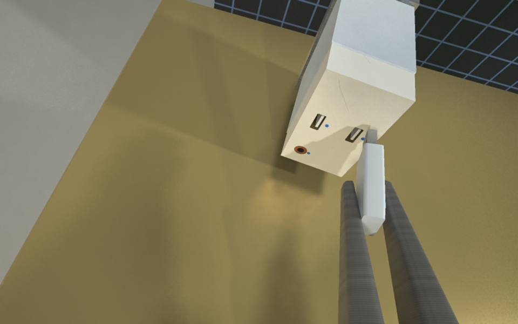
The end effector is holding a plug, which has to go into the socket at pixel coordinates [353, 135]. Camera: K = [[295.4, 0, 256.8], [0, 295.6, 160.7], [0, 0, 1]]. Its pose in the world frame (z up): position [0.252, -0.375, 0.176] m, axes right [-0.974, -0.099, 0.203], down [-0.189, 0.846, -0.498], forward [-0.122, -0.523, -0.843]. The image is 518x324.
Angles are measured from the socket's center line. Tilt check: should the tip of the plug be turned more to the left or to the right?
right
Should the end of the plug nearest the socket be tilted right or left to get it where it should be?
right
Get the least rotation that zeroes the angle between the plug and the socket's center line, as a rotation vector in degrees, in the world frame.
[-2, 0, -2]
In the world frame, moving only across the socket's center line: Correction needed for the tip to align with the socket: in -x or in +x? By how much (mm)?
+x, 4.7 mm
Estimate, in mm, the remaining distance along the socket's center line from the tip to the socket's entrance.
5.5 mm
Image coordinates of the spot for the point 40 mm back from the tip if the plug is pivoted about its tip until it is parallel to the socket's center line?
(363, 206)
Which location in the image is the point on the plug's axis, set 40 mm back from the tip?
(369, 205)
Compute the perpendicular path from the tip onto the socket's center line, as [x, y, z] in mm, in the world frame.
[4.7, -0.8, -8.5]
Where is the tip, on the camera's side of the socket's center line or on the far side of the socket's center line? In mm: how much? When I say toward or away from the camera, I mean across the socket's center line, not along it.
Camera's side, 5.8 mm
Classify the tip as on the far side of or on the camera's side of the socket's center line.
Camera's side
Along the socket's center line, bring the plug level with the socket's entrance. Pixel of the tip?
(370, 129)
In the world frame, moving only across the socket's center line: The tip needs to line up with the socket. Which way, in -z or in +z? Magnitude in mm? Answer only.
-z, 8.5 mm
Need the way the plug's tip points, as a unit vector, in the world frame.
[-0.14, -0.99, -0.04]
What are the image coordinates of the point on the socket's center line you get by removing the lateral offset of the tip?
(352, 143)
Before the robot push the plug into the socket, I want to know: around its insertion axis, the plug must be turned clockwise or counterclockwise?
Clockwise
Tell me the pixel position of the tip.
(369, 137)
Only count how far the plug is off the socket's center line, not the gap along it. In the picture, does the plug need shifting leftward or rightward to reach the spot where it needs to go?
It needs shifting leftward.
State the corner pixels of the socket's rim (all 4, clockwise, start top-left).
(355, 126), (364, 130), (352, 143), (344, 140)
